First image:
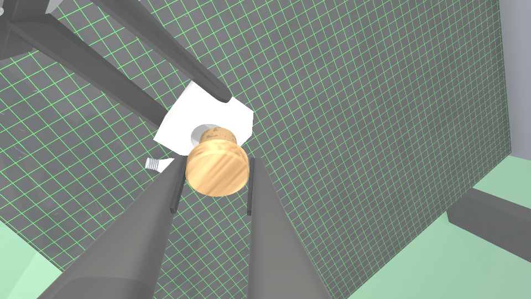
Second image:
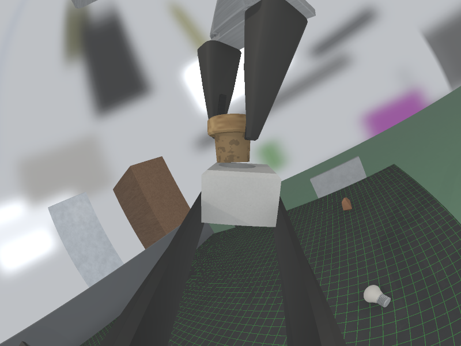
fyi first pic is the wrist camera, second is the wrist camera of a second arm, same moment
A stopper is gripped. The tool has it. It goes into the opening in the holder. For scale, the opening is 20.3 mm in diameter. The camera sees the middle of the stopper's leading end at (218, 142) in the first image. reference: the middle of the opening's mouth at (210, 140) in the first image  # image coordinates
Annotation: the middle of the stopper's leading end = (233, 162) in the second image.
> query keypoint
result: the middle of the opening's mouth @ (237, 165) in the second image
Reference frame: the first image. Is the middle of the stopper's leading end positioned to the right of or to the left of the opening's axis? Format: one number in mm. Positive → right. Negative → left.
3.7
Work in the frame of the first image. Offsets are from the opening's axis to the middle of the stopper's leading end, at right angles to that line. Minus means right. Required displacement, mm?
3.7 mm
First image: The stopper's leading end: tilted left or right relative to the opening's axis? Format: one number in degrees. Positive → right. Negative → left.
-7
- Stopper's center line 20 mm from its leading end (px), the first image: (218, 169)
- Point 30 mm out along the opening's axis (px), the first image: (200, 183)
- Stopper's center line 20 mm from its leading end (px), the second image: (232, 126)
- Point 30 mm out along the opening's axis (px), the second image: (239, 110)
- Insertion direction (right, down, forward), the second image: [-0.04, 0.98, 0.17]
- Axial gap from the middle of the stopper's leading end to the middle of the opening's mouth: 1.3 mm
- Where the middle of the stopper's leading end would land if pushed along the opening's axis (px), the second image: (233, 164)
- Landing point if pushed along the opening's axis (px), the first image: (218, 140)
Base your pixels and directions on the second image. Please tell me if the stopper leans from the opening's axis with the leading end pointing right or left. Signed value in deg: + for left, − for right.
-4
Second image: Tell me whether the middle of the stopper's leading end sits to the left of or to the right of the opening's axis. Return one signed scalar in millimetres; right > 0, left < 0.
-2.3
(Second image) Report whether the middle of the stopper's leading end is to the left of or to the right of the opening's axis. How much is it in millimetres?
Left, 2.3 mm
